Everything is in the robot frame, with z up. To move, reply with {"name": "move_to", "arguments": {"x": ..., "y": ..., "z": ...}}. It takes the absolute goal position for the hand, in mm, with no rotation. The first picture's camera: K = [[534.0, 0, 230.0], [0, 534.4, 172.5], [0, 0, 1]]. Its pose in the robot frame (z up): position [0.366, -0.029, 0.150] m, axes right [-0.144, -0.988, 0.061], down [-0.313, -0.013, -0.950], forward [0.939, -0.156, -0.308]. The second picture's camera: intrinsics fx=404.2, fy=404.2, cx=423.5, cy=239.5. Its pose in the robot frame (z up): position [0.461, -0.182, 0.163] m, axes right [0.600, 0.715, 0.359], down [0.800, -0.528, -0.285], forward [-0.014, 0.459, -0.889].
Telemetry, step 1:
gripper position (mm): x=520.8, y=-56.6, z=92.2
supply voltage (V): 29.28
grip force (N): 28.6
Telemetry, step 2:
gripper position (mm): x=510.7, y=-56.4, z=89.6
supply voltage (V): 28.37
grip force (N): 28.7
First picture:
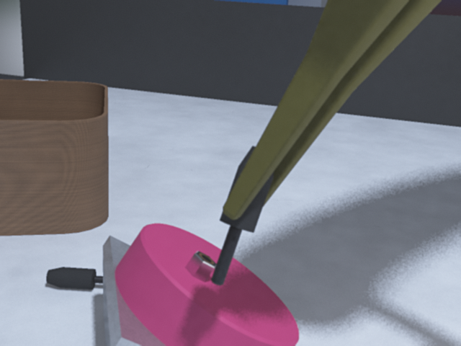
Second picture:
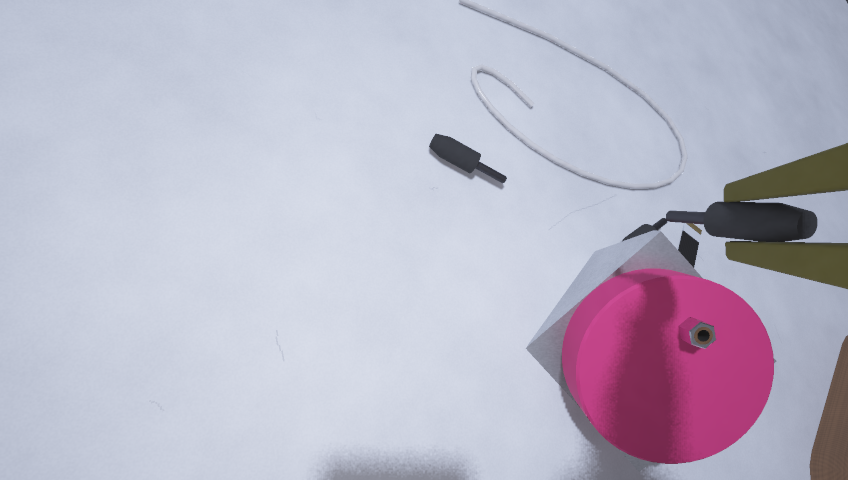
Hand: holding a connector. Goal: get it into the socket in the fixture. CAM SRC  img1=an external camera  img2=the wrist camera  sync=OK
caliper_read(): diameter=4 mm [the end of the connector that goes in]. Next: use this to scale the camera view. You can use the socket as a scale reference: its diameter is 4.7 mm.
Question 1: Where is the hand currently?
x=510.7, y=-56.4, z=89.6
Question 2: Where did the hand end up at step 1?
x=520.8, y=-56.6, z=92.2
